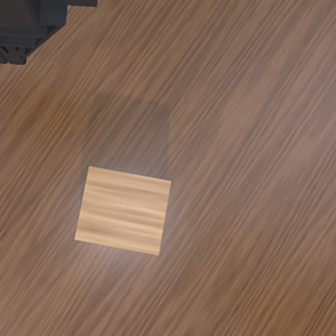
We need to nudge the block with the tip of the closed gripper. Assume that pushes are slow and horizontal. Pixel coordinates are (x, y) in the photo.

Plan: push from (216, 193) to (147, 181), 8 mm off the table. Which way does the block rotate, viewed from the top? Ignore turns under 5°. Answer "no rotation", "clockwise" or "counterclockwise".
counterclockwise

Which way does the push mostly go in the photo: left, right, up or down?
left
